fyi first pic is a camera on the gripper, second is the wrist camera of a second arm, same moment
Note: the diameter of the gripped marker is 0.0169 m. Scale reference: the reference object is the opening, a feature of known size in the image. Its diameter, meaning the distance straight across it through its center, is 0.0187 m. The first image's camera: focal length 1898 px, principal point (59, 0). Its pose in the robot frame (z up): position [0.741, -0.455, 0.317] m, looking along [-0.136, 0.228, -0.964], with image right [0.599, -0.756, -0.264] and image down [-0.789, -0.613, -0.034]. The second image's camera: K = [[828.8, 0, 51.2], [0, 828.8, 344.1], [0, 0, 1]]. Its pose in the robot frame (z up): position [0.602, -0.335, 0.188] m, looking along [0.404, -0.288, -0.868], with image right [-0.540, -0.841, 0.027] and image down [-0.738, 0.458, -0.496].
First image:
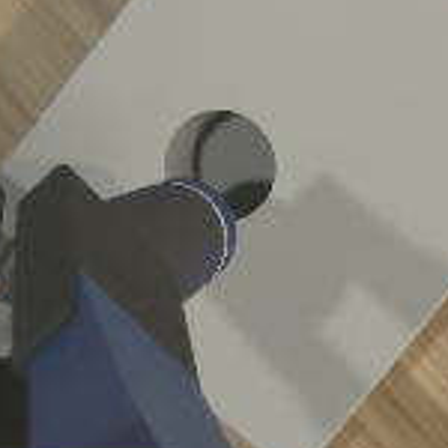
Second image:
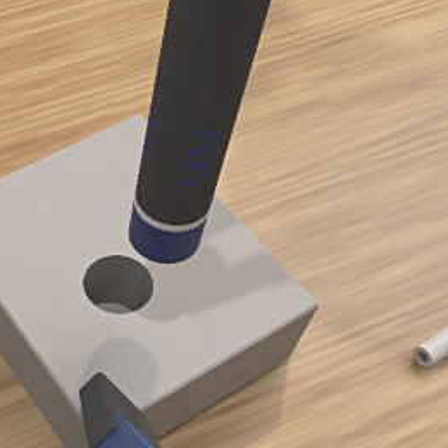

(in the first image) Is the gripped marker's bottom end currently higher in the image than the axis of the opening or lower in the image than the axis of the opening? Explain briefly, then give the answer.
Leading end at (182, 233), opening at (219, 166)
Gap along the axis ≈ 25.3 mm
Pushed straight in, it lands at (213, 220)
Its miss has a component of 53.8 px toward the bottom of the picture
Scale that way ≈ 6.07 px/mm
Offset = 53.8 / 6.07 = 8.9 mm
=> Lower
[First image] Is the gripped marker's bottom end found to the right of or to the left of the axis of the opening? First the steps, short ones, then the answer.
Leading end at (182, 233), opening at (219, 166)
Gap along the axis ≈ 25.3 mm
Pushed straight in, it lands at (213, 220)
Its miss has a component of 6.8 px to the left
Scale that way ≈ 5.97 px/mm
Offset = 6.8 / 5.97 = 1.1 mm
=> Left
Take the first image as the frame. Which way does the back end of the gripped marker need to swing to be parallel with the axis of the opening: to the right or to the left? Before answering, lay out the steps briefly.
Leading end at (182, 233)
50 mm back along its center line: (122, 264)
If it were straight, that would be at (102, 266)
The difference has a component of 19.8 px to the right
At about 7.67 px/mm, that's 19.8 / 7.67 = 2.6 mm
Its back end leans asin(2.6 / 50) = 3° that way, so its leading end points to the left
=> Left
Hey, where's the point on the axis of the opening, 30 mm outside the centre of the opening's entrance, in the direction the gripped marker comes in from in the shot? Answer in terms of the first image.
(183, 176)
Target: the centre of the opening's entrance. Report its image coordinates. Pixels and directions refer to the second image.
(118, 284)
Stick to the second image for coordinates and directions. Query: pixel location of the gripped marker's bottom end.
(163, 238)
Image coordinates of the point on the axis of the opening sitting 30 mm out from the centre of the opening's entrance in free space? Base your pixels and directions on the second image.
(130, 211)
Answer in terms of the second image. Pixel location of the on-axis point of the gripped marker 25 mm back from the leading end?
(181, 161)
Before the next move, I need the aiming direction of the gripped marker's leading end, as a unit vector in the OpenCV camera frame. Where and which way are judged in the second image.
[-0.04, 0.54, 0.84]
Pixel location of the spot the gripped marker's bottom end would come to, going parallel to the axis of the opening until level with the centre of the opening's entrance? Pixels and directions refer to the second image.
(149, 297)
